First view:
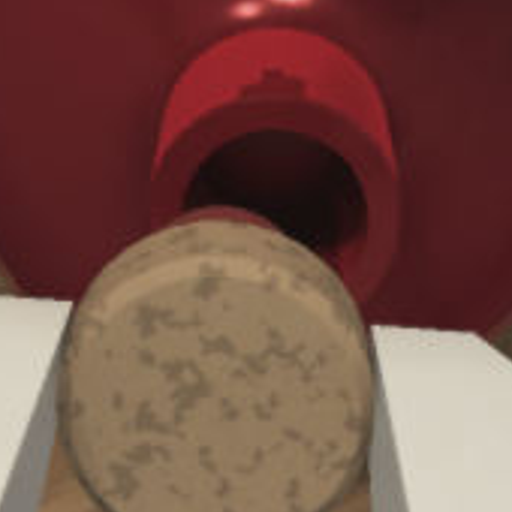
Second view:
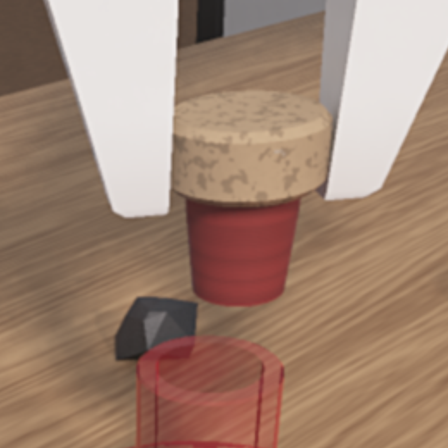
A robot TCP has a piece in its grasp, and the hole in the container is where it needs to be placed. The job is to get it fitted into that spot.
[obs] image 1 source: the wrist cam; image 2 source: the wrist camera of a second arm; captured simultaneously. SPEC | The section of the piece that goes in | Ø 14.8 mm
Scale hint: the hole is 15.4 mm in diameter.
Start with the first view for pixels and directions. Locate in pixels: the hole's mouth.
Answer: [274, 220]

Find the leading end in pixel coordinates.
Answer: [220, 285]

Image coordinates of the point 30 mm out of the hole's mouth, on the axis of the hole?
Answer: [273, 367]

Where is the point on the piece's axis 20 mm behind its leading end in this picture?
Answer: [216, 393]

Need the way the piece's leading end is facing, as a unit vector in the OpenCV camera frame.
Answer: [0.00, -0.18, 0.98]

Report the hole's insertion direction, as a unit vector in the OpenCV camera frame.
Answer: [0.02, -0.19, 0.98]

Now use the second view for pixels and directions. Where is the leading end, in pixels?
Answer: [238, 287]

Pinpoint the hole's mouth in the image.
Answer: [209, 366]

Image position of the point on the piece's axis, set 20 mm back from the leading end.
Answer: [245, 138]

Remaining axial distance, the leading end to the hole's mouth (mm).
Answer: 10.9 mm

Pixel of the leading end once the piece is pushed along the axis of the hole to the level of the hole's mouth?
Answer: [233, 358]

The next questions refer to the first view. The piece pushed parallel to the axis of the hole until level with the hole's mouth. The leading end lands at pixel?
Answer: [224, 237]

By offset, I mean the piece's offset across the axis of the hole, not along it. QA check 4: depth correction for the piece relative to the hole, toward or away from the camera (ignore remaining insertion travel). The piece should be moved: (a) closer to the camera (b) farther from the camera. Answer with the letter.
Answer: a
